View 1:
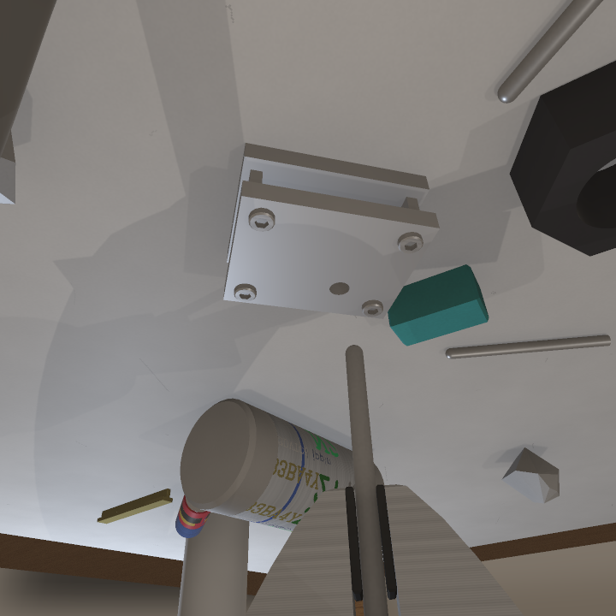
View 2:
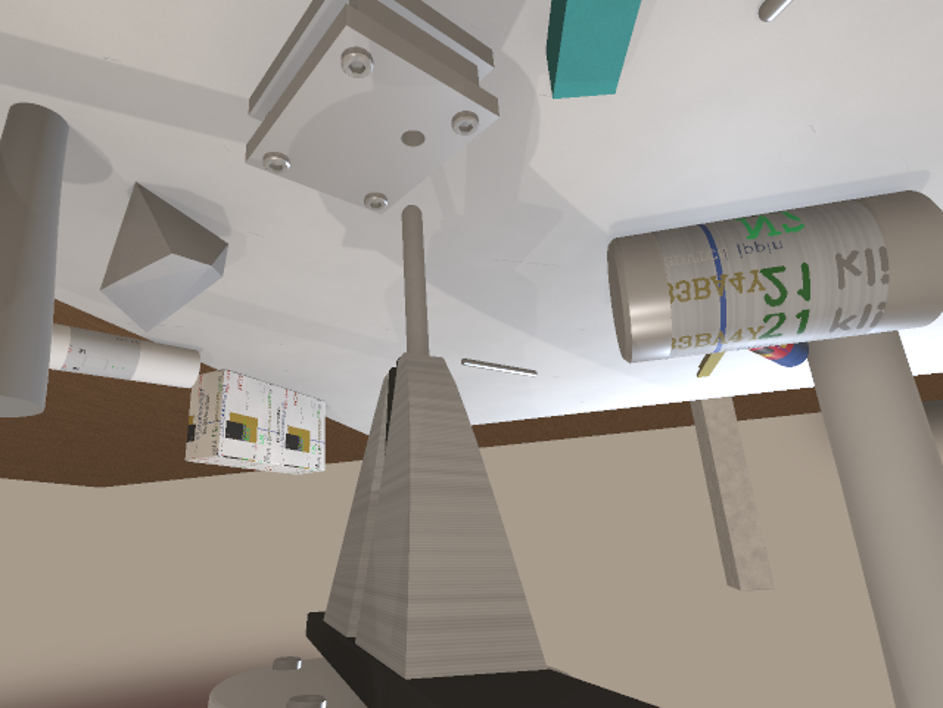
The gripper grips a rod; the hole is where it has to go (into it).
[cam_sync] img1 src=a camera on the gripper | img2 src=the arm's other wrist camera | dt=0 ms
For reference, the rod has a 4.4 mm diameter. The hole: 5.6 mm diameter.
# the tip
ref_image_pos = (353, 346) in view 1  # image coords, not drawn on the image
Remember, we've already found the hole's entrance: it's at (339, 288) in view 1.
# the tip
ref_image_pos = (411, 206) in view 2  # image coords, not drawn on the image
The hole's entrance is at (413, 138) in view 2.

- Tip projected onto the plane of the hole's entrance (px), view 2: (408, 130)
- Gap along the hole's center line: 20 mm
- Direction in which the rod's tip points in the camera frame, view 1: [-0.02, -0.81, 0.59]
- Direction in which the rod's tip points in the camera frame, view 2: [-0.07, -0.95, 0.31]
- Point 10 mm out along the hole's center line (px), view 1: (342, 318)

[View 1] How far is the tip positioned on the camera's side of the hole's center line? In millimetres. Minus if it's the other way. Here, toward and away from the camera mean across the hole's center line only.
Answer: 2
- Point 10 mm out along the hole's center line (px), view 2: (414, 174)
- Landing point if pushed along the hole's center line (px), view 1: (347, 283)
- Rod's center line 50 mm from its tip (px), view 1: (372, 568)
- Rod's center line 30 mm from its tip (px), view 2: (417, 336)

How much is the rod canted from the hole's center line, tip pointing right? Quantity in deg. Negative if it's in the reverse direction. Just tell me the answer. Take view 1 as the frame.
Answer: 1

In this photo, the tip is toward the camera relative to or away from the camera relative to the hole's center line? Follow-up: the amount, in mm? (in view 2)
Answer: Toward, 3 mm

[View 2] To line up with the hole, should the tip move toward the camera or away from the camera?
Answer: Away
